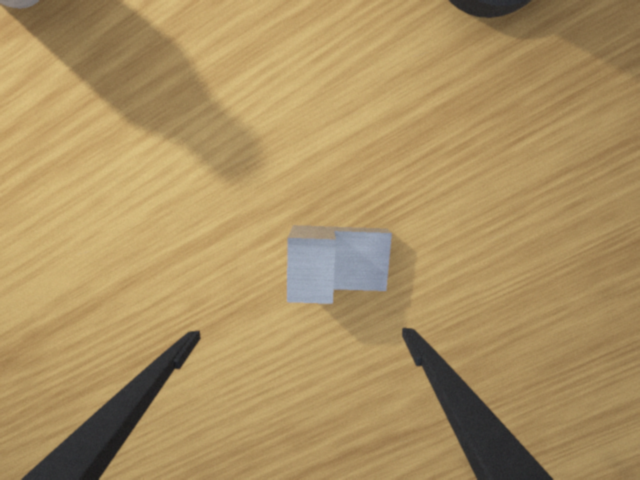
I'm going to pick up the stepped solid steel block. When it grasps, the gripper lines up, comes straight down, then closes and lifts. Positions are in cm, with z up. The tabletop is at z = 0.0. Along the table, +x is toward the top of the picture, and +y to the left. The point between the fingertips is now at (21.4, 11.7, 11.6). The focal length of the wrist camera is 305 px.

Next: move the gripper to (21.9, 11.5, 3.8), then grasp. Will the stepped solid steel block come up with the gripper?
Yes

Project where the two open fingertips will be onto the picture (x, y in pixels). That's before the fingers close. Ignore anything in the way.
(244, 268) and (376, 266)

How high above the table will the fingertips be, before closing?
3.8 cm
